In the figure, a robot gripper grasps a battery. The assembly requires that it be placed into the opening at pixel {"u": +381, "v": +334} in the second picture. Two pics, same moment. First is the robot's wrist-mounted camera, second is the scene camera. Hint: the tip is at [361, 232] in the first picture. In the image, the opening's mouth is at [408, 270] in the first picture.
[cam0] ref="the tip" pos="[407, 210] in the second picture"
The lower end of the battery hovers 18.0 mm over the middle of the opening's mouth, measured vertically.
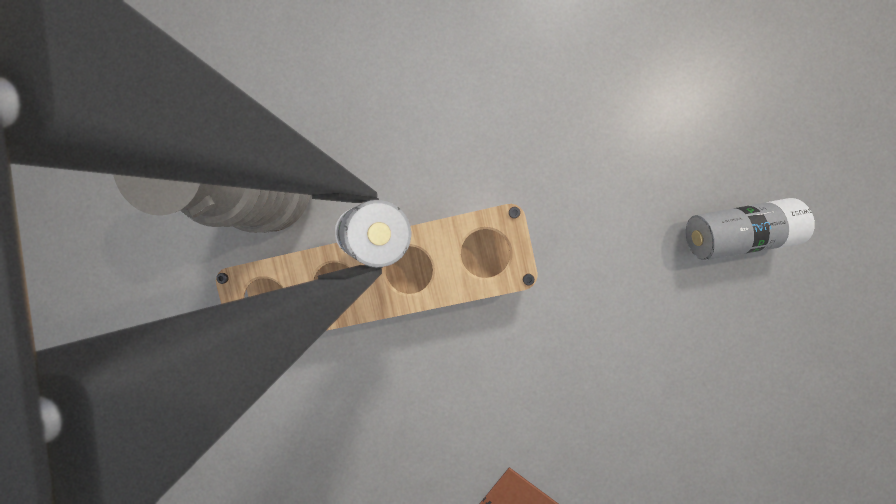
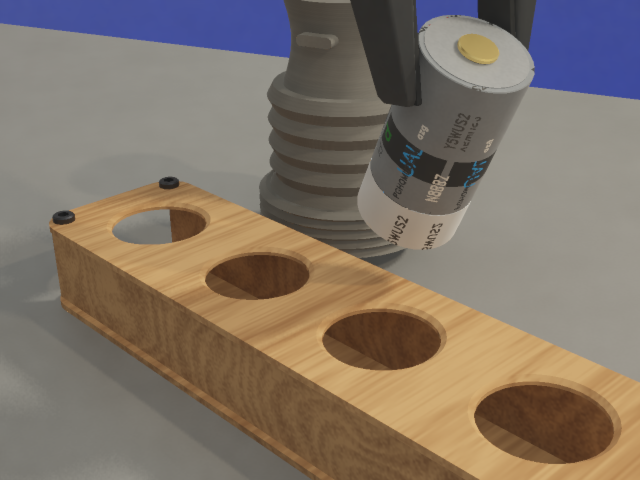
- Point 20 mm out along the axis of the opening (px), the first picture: [400, 275]
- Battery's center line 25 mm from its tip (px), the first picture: [368, 233]
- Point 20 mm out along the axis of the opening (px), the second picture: [382, 256]
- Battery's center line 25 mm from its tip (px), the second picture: [439, 137]
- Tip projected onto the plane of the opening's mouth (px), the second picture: [405, 274]
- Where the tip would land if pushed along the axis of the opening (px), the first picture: [371, 231]
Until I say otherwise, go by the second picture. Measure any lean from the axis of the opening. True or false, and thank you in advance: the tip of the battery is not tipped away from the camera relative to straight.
False
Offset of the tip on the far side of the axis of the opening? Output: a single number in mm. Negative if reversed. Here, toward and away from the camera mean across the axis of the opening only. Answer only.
29.7
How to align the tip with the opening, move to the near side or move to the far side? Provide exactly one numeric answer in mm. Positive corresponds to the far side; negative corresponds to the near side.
-29.7
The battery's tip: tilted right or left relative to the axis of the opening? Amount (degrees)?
16 degrees left
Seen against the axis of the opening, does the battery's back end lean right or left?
Right
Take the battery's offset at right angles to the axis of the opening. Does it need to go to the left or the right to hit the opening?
left
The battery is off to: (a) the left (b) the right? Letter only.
b
